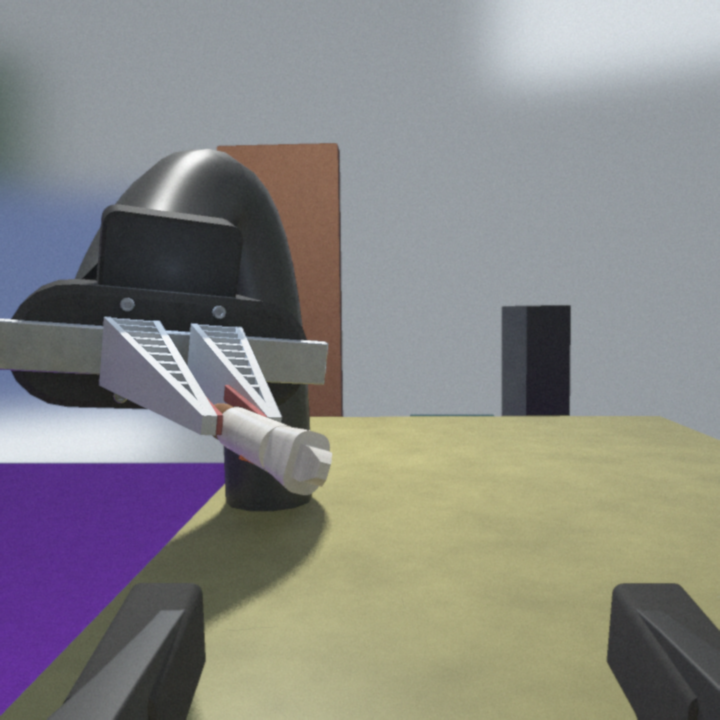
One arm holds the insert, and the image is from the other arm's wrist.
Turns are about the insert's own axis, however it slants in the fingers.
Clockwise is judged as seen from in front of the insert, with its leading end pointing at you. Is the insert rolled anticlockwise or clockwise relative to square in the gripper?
Clockwise

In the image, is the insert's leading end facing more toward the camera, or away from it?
Toward
